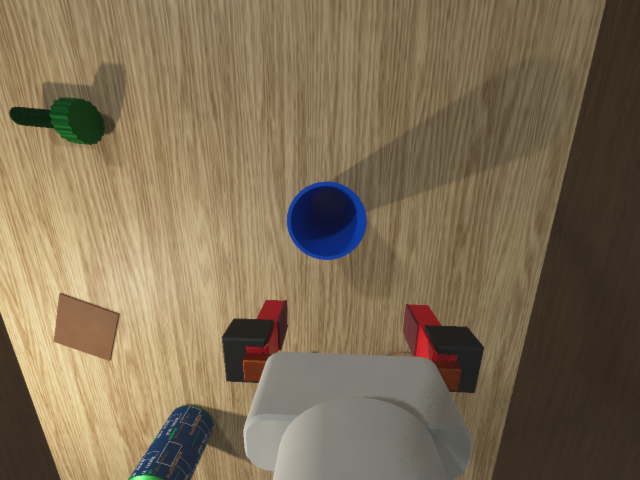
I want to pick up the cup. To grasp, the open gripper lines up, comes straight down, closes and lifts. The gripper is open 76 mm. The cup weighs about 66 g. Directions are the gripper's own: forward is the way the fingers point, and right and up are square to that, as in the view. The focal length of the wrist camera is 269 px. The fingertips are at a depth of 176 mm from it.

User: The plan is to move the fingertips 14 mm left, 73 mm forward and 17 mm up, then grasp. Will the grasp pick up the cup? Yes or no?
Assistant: No

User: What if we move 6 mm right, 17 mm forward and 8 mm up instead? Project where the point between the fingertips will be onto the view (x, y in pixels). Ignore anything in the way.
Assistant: [352, 293]

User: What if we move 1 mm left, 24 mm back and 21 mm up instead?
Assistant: [345, 304]

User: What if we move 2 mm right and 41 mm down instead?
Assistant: [345, 368]

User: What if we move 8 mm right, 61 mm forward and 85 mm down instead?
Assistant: [347, 360]

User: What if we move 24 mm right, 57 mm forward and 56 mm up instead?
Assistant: [374, 216]

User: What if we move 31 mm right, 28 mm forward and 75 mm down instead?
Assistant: [377, 379]

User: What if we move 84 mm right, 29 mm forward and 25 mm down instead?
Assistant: [452, 327]

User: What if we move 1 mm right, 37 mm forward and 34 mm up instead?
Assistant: [345, 248]
